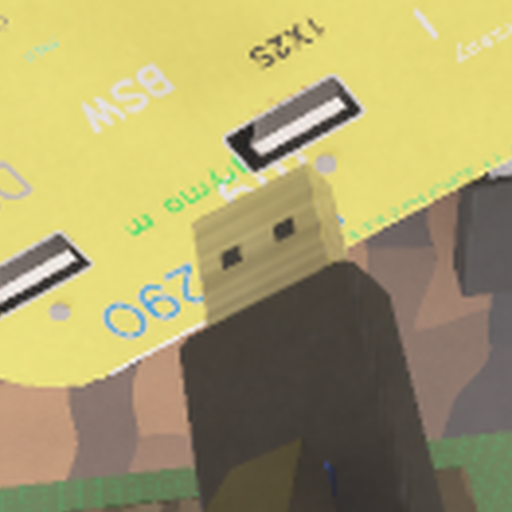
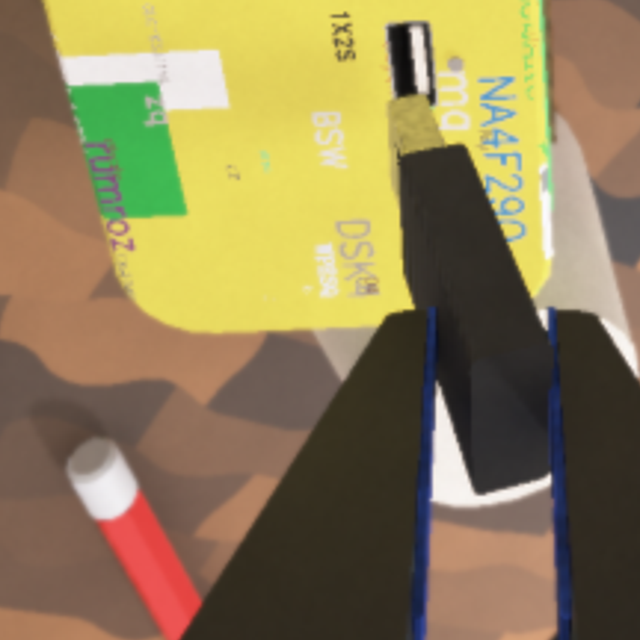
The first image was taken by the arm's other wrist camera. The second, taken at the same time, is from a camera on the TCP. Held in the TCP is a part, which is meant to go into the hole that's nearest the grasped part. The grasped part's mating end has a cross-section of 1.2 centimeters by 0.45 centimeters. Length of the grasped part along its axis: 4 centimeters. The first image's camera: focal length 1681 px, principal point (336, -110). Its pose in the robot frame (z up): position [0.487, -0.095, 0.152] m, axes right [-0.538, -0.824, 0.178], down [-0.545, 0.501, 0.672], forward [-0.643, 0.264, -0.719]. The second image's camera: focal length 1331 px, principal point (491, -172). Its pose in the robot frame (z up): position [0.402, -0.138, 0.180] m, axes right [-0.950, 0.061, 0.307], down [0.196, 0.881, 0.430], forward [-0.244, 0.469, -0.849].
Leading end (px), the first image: (260, 202)
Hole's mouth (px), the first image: (293, 125)
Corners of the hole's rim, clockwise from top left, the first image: (223, 138), (333, 75), (363, 111), (254, 173)
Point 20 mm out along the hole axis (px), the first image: (288, 271)
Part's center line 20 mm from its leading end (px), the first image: (300, 402)
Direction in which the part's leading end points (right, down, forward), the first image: [-0.19, -0.64, 0.74]
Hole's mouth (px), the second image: (412, 65)
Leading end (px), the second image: (407, 138)
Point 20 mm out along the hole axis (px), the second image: (402, 184)
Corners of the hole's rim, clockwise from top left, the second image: (386, 24), (428, 22), (436, 105), (396, 106)
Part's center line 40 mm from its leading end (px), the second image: (511, 418)
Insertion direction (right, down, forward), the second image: [0.00, -0.47, 0.88]
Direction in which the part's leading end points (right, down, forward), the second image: [-0.28, -0.41, 0.87]
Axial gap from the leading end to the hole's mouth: 9.4 mm
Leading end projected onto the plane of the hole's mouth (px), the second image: (412, 85)
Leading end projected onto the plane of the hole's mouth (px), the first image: (264, 138)
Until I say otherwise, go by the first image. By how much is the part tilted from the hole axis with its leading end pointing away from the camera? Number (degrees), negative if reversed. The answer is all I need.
-12
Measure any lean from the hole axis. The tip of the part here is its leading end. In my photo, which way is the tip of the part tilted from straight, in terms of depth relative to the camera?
Toward the camera
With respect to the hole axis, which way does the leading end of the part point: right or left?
Left
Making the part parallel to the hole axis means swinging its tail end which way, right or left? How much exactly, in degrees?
Left, 11°
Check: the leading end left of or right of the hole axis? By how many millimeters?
Left, 2.6 mm
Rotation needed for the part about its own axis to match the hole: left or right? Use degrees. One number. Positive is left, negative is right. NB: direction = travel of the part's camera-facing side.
3
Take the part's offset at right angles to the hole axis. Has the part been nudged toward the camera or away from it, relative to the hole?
Away from it
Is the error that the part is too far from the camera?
Yes
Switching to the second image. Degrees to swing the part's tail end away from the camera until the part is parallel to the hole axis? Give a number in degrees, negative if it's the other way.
4
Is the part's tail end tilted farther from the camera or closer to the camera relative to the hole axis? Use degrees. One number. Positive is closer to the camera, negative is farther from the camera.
4
